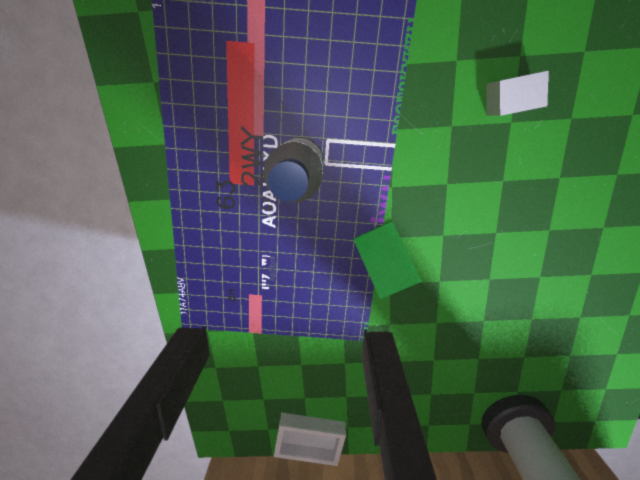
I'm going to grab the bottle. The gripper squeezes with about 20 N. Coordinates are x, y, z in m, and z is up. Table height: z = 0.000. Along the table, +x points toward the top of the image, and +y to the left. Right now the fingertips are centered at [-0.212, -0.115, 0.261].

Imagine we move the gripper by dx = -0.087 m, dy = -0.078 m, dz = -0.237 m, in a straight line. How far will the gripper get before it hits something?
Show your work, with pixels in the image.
Path of the gripper's tip: [285, 342] to [386, 268]
Height above the table: 0.261 m to 0.024 m
After 0.248 m, a finger hits the wedge at [415, 274].
Answer: About 0.248 m
